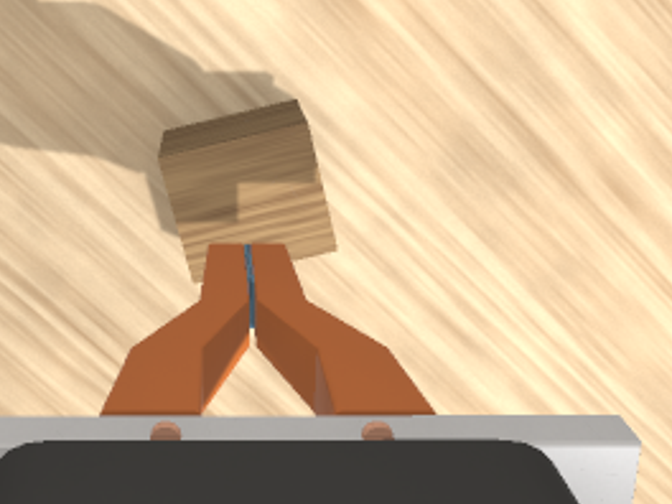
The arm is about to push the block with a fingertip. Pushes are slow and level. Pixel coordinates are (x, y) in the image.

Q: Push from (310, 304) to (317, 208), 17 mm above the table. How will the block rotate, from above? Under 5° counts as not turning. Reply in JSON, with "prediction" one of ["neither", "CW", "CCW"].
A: {"prediction": "CCW"}
